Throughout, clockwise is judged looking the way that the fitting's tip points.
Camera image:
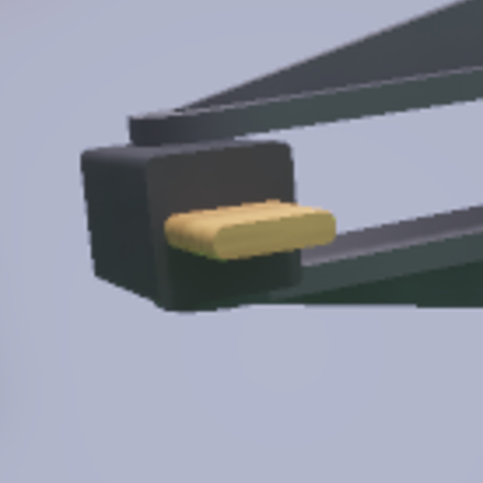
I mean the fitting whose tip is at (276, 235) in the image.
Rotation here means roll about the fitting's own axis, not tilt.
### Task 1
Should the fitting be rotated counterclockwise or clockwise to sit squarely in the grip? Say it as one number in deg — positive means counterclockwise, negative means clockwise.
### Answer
-2
